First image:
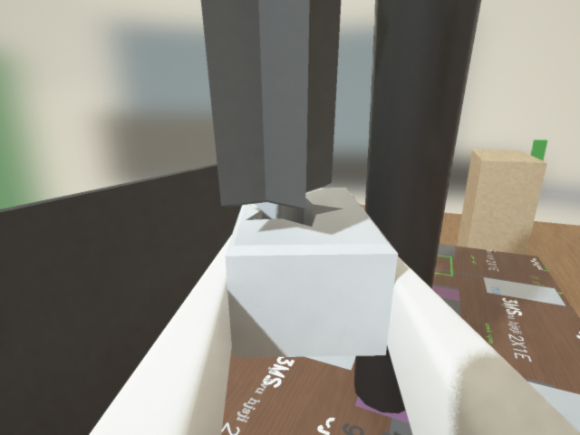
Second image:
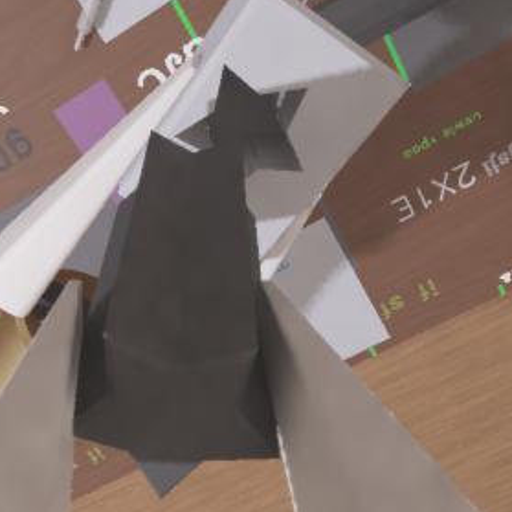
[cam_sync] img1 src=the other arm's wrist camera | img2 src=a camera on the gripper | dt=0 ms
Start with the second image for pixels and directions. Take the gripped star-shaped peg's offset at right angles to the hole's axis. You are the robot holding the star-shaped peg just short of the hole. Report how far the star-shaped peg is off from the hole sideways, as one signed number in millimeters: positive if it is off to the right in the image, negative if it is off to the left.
-19 mm

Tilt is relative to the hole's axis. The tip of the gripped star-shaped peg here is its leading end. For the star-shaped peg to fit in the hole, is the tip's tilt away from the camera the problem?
No

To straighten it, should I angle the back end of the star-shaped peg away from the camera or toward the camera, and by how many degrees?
Toward the camera, 4 degrees

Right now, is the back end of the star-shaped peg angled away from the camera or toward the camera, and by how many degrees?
Away from the camera, 4 degrees

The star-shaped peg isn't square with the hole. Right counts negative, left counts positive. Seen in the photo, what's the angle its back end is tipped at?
4°

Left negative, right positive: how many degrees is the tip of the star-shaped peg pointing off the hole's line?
4°

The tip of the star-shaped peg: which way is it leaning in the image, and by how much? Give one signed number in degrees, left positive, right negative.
-4°

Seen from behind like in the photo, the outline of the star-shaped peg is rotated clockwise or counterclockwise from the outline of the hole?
counterclockwise

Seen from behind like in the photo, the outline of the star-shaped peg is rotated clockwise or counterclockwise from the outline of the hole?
counterclockwise

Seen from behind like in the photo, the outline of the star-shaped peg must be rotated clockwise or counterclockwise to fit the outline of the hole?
clockwise

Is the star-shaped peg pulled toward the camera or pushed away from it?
pushed

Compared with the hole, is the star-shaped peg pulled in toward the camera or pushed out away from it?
Pushed out

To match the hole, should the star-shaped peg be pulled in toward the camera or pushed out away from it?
Pulled in
